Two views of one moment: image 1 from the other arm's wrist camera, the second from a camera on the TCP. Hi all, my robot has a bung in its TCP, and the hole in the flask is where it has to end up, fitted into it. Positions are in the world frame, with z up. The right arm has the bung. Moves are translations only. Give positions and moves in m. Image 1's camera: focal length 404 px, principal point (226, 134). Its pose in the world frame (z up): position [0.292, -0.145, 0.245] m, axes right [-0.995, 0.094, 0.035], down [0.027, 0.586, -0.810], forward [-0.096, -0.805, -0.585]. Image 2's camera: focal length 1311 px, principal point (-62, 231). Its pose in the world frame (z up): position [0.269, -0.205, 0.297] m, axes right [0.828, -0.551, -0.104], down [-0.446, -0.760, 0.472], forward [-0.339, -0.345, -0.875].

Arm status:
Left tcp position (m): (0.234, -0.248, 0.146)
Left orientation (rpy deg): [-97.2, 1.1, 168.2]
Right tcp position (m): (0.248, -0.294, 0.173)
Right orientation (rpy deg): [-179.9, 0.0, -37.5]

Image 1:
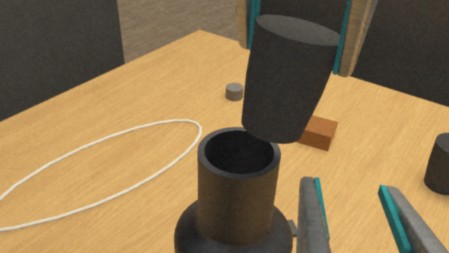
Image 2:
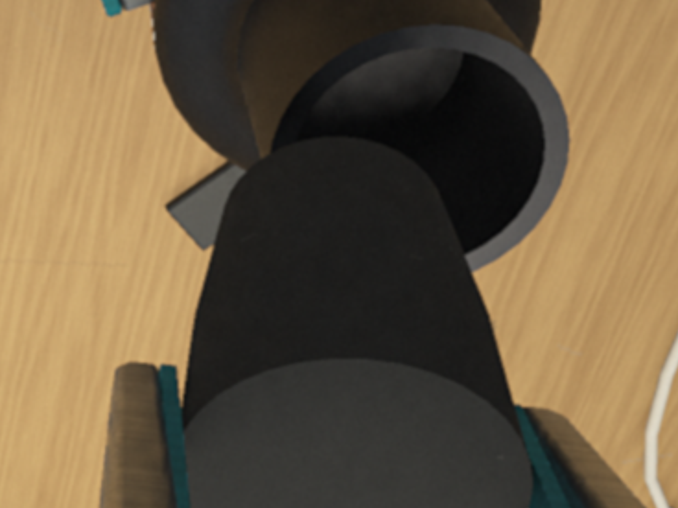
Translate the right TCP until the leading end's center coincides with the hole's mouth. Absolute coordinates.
(0.261, -0.301, 0.154)
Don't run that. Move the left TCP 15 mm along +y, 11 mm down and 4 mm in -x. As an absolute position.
(0.230, -0.233, 0.135)
